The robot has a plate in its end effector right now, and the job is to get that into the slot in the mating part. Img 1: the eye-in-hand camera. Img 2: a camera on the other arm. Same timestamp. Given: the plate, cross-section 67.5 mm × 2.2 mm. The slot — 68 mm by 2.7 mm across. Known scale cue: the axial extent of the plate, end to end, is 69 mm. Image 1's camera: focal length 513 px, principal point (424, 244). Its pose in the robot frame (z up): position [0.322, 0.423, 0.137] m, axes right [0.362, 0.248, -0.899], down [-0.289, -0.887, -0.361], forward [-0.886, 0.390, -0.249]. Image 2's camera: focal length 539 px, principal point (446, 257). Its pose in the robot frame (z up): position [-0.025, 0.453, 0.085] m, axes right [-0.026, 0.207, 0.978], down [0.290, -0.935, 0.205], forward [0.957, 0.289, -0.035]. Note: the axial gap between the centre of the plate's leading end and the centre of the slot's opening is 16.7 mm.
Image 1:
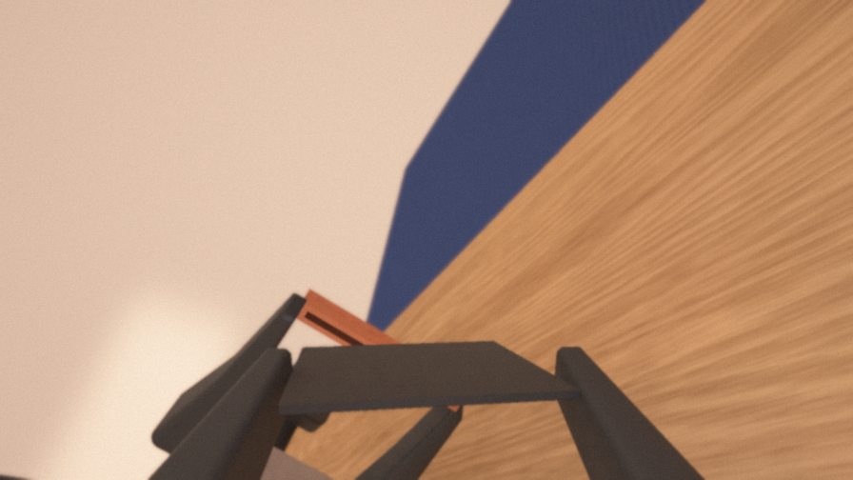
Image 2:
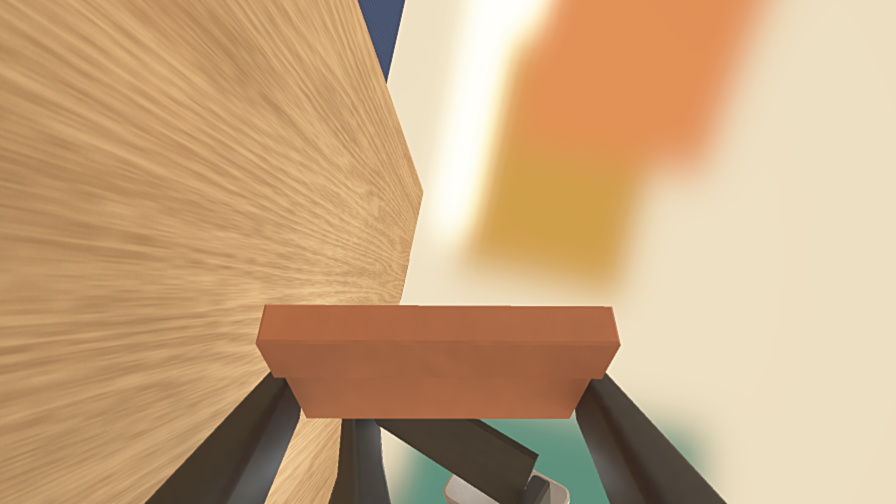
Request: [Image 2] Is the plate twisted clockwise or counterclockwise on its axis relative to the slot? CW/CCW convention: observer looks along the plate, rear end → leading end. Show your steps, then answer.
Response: Across its leading end, its midline runs from (355, 349) to (535, 456)
Matched to the slot, that would run from (333, 400) to (546, 398)
So it's rolled about 32° counterclockwise
Answer: counterclockwise
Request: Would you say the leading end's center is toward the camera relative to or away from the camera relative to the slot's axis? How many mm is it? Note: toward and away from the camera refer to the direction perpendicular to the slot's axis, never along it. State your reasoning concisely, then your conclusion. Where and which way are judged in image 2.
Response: Image 2: leading end at (439, 399), slot at (438, 407)
Image 1: leading end at (400, 346), slot at (382, 359)
Let g be the gap along the axis, d the offset away from image 2's camera, and s the offset to the right in image 2
s ≈ 0.3 mm
In image 2 it looks -2.4 mm out along the axis: 0.37 g - 0.93 d = -2.4
In image 1 it looks 7.4 mm across the axis (right is positive): 0.83 d - 0.56 s = 7.4
Solving: g = 16.4 mm, d = 9.1 mm
Answer: 9.1 mm away
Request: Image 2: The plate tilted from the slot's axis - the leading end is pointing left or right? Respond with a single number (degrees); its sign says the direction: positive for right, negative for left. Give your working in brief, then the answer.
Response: Leading end at (439, 399)
50 mm back along its center line: (442, 450)
If it were straight, that would be at (439, 450)
The difference has a component of 3.4 px right
At about 2.6 px/mm, that's 3.4 / 2.6 = 1.3 mm
Its rear end leans asin(1.3 / 50) = 1° that way, so its leading end points left
Answer: -1
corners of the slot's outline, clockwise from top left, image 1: (308, 311), (457, 399), (453, 405), (304, 317)
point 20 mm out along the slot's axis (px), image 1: (388, 372)
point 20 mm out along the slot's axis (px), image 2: (438, 432)
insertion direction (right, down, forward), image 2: [0.01, -0.61, -0.80]
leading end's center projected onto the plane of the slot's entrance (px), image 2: (439, 376)
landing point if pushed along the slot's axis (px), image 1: (394, 338)
